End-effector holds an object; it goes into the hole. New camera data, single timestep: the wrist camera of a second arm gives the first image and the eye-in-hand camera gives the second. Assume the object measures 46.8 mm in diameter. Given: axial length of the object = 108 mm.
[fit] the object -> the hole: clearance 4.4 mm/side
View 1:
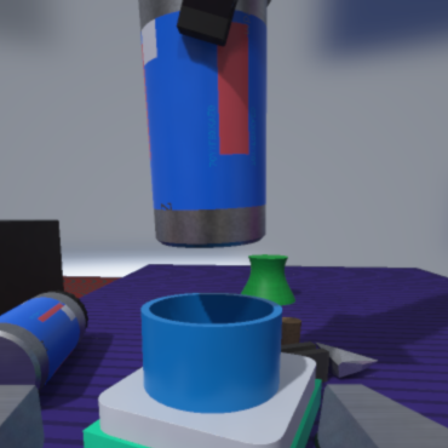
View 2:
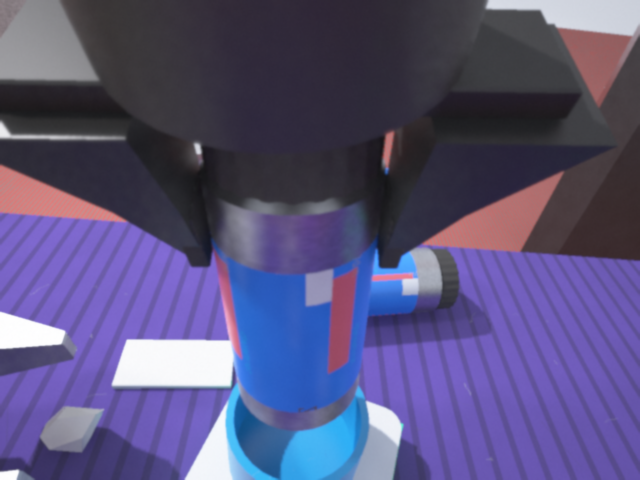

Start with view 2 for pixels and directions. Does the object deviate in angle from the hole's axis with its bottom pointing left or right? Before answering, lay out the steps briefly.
Bottom at [298, 375]
50 mm back along its center line: [296, 284]
If it were straight, that would be at [309, 288]
The difference has a component of 13.4 px left
At about 3.15 px/mm, that's 13.4 / 3.15 = 4.3 mm
Its tail end leans asin(4.3 / 50) = 5° that way, so its bottom points right
Final answer: Right
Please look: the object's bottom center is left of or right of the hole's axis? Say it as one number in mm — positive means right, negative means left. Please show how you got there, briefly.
Bottom at [298, 375], hole at [298, 413]
Gap along the axis ≈ 30.0 mm
Pushed straight in, it lands at [294, 412]
Its miss has a component of 4.3 px left
Scale that way ≈ 2.29 px/mm
Offset = 4.3 / 2.29 = 1.9 mm
Final answer: -1.9
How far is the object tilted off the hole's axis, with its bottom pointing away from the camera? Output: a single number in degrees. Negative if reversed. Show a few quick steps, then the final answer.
If it were straight, the object would be seen about 32° from end-on
It's seen about 33° from end-on
Its tail end leans 33 - 32 = 1° away from the camera, so its bottom points toward the camera
Final answer: -1
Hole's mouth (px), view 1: [211, 306]
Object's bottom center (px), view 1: [210, 239]
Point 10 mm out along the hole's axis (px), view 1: [211, 284]
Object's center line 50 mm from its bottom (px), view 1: [206, 113]
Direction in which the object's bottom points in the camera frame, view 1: [0.04, 0.96, 0.27]
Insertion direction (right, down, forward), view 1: [0.00, 0.98, 0.20]
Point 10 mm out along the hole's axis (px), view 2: [300, 401]
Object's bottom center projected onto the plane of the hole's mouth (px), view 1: [210, 307]
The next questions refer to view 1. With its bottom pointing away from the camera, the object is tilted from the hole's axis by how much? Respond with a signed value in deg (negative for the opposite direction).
+5
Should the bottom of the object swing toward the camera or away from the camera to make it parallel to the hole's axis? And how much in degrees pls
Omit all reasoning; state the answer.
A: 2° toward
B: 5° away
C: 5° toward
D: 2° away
C
